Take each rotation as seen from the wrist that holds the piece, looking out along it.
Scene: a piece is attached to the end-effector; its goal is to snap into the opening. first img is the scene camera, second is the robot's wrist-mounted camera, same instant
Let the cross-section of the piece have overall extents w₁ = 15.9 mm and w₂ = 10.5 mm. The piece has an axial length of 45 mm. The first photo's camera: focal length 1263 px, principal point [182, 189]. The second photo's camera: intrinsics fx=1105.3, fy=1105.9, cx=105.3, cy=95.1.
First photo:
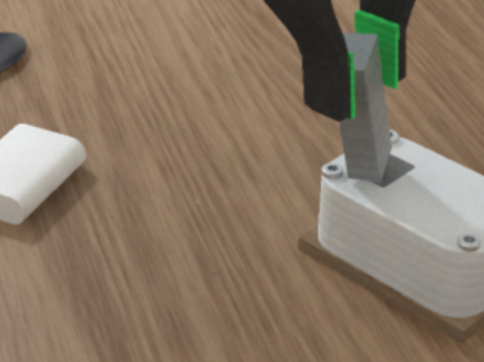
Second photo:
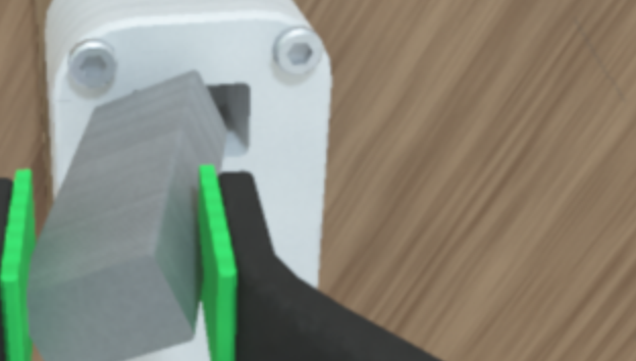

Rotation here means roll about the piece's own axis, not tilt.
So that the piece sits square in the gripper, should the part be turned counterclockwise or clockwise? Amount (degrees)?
clockwise, 25°
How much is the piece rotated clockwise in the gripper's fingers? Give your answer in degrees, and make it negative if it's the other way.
-25
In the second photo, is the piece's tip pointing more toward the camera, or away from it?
away
